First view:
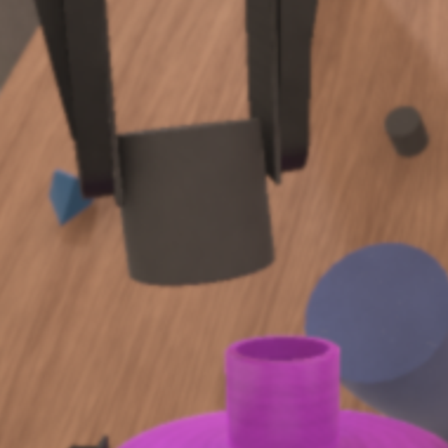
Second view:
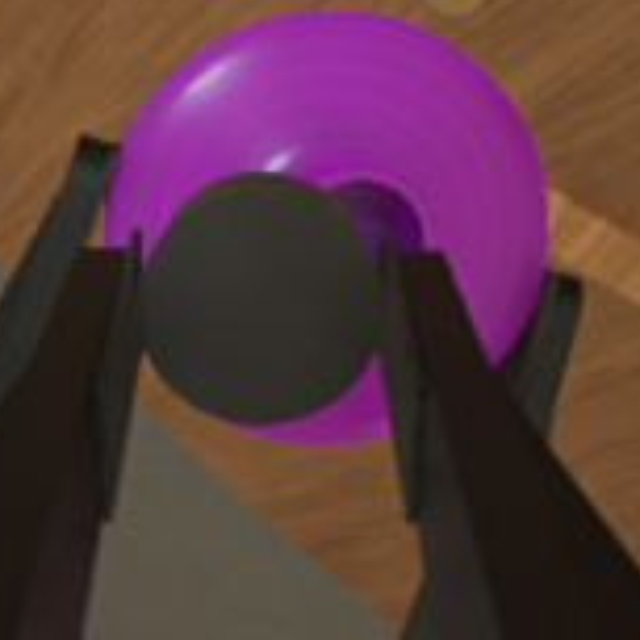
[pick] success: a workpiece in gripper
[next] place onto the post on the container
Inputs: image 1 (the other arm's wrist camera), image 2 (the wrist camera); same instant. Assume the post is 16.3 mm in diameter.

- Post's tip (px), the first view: x=282, y=348
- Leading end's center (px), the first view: x=202, y=267
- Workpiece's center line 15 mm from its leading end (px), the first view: x=188, y=157
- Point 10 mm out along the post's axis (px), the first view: x=281, y=279
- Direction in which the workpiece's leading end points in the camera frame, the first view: [0.11, 0.99, 0.03]
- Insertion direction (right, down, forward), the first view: [0.01, 1.00, -0.05]
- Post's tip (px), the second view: x=360, y=242
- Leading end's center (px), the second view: x=260, y=273
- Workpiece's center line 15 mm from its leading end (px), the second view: x=260, y=300
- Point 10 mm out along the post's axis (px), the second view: x=379, y=251
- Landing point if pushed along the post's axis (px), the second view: x=247, y=259
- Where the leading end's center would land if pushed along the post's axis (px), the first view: x=204, y=357
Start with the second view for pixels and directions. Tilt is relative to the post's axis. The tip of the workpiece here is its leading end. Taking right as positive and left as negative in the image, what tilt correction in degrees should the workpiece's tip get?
-6°
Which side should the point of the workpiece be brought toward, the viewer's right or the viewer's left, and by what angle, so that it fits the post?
The viewer's left, 6°
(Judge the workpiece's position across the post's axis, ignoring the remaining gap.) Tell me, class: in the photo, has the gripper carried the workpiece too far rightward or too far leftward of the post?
It has carried it too far leftward.
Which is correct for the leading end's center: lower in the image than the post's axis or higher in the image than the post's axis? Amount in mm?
Lower, 1.6 mm
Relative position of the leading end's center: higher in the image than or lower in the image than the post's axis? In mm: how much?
Lower, 1.6 mm
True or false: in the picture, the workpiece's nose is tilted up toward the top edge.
True
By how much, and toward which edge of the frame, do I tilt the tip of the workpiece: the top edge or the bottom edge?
3° toward the bottom edge
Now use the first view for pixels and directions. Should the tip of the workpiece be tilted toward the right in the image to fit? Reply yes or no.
no
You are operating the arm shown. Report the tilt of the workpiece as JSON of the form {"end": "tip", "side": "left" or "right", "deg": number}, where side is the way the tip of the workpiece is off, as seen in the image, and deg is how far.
{"end": "tip", "side": "right", "deg": 6}
